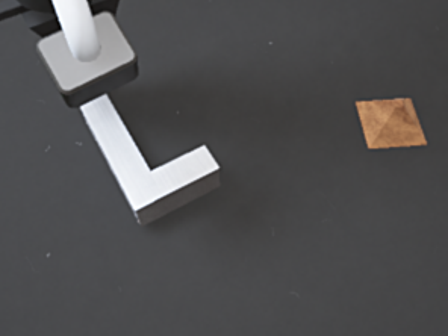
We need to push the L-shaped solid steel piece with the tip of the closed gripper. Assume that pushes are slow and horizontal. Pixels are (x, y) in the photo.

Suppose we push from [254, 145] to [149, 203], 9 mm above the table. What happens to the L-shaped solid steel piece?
It slides, and turns clockwise by about 35° (seen from above).
